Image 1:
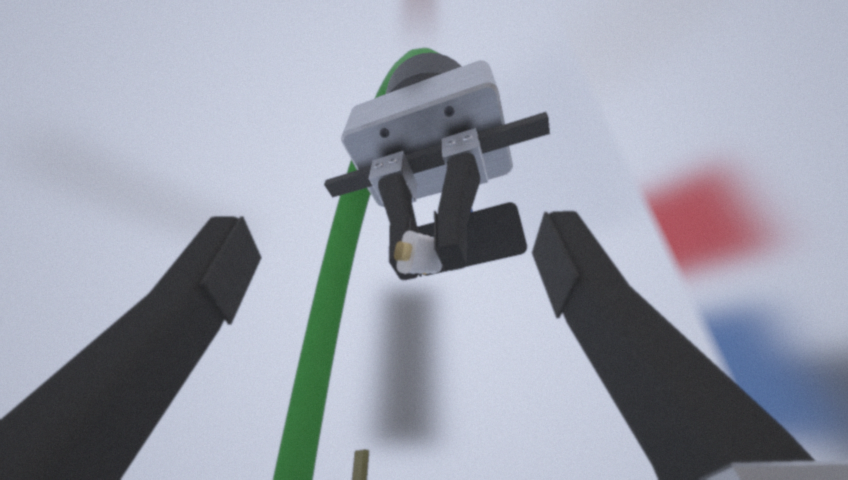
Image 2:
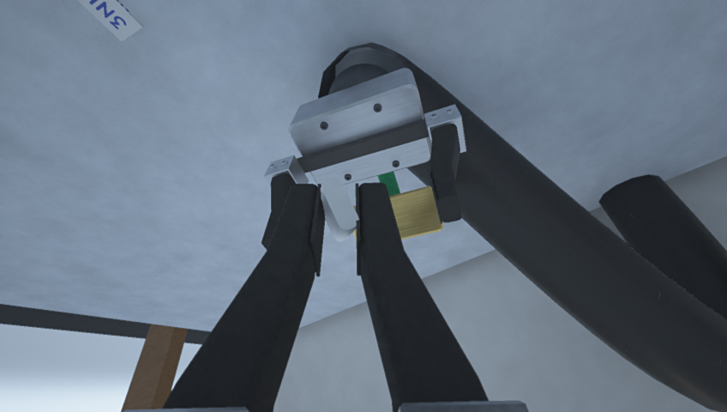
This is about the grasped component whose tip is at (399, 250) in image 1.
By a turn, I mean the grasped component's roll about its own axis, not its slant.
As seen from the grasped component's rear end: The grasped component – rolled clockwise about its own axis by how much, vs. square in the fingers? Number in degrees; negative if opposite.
-25
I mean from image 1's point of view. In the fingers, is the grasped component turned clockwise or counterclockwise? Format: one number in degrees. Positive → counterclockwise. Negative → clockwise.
-25
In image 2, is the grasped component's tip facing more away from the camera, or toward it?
Away
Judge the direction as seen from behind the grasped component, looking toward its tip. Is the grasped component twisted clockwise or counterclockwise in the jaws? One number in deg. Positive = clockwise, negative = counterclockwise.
-25
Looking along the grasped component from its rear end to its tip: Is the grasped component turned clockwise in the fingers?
No
